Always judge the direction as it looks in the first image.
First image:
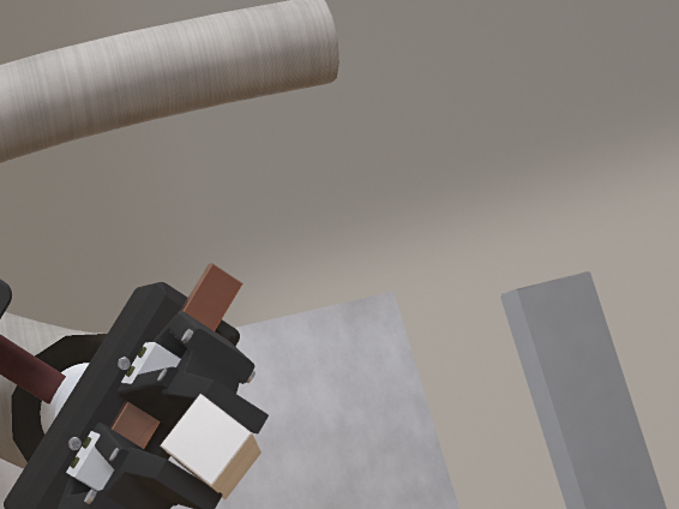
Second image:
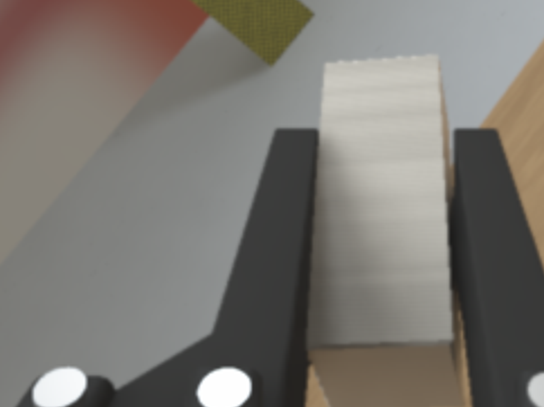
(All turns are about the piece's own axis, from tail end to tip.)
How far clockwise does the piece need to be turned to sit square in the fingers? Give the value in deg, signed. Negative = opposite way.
-7
